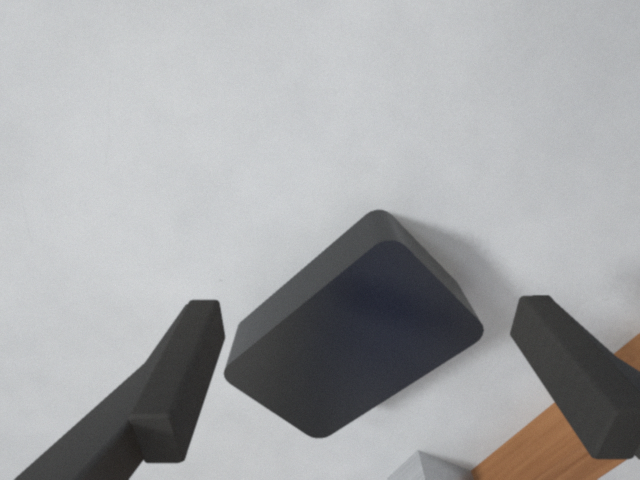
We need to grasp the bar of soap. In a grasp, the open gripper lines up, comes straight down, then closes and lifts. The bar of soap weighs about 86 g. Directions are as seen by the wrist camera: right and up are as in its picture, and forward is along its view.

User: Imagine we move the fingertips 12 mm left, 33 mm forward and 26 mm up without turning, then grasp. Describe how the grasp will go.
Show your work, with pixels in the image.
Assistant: Open fingertips: (212, 219) and (424, 216)
Their height above the table: 13 mm
Way in: clear.
The fingers overlap it by 12 mm from their tips.
They only catch its edge, so the first finger pushes it aside.
Answer: A finger catches its edge, and pushes it aside.
